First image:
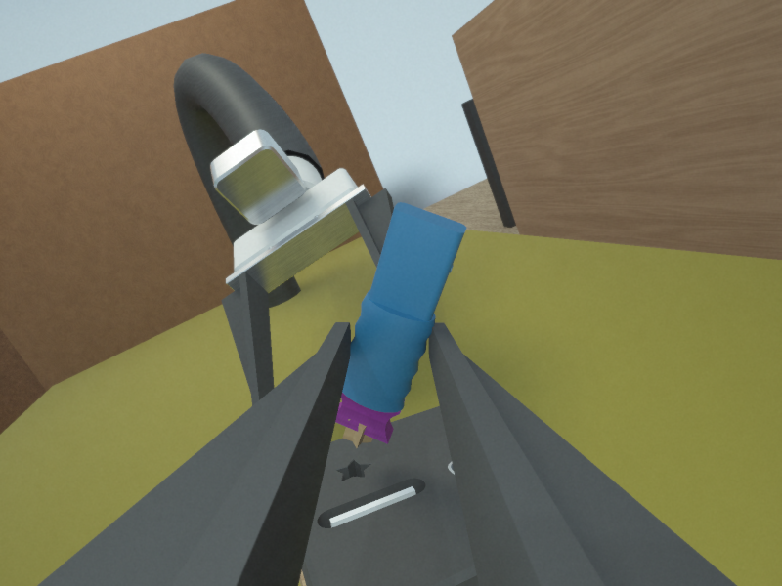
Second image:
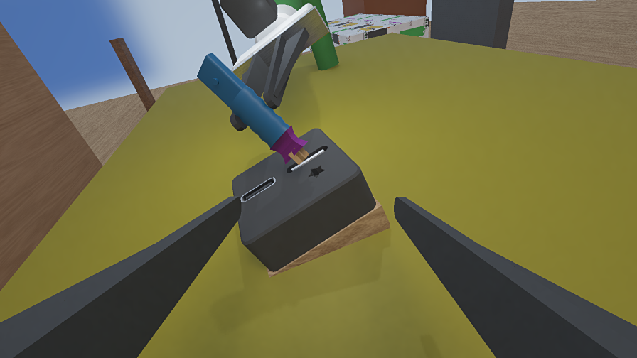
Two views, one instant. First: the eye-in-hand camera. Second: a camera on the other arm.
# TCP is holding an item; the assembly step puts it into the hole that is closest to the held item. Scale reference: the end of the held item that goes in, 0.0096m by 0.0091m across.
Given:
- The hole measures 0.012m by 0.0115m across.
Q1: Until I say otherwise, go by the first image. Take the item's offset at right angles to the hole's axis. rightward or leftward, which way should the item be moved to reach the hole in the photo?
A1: leftward
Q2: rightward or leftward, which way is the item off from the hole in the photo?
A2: rightward
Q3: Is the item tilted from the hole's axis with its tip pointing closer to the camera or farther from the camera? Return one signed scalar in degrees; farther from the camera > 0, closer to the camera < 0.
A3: 24
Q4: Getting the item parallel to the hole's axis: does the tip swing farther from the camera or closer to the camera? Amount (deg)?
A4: 24° closer
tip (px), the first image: (357, 436)
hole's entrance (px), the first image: (353, 469)
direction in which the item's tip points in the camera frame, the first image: [-0.26, 0.82, 0.51]
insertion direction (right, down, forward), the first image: [0.15, 0.97, 0.20]
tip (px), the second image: (303, 160)
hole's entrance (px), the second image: (316, 171)
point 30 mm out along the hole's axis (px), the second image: (294, 134)
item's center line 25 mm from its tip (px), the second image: (273, 131)
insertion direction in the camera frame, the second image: [0.42, 0.70, 0.58]
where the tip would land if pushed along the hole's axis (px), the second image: (311, 173)
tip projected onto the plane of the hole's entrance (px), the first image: (362, 468)
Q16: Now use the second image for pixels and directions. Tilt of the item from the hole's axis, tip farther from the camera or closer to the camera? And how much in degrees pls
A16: 27° closer
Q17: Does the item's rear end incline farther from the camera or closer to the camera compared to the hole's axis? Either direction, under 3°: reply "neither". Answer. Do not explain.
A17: farther
